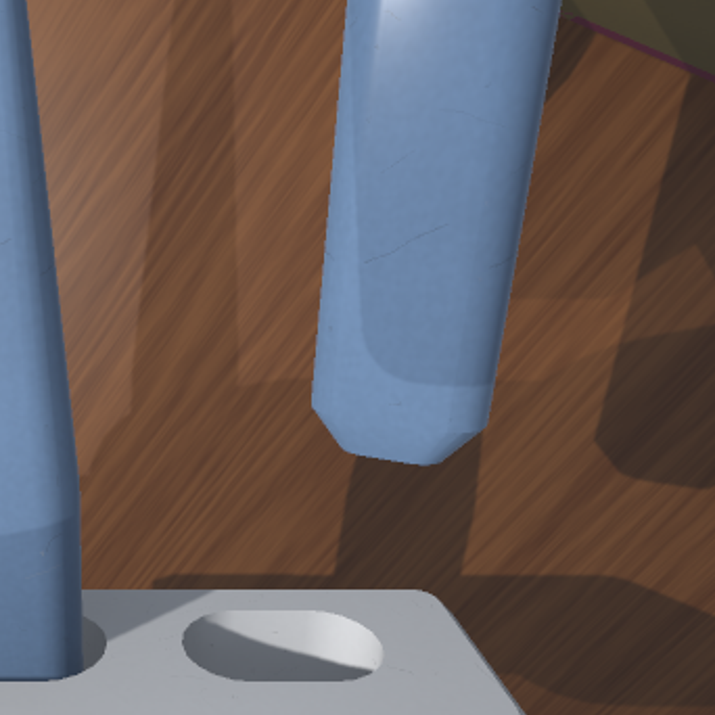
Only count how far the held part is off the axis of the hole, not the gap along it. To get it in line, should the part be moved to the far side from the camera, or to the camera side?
To the camera side, 3 mm.
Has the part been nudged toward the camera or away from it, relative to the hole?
Away from it
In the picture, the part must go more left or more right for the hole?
More left
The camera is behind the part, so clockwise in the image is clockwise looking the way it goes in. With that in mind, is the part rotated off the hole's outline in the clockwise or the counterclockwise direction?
It's rotated off in the clockwise direction.
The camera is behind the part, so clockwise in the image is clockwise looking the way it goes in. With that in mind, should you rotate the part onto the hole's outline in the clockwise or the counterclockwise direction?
Rotate it in the counterclockwise direction.
